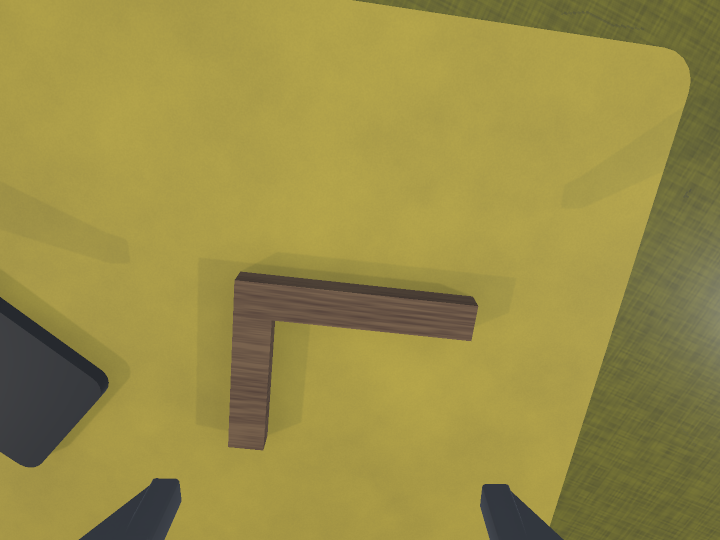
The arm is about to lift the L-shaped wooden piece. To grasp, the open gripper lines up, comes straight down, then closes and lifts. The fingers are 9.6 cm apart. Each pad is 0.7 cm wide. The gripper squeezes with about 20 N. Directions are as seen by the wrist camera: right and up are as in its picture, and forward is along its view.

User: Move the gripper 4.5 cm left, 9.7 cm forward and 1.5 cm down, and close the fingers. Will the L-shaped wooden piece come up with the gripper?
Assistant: Yes.

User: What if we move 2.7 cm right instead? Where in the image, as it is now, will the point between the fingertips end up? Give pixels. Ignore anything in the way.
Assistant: (414, 492)
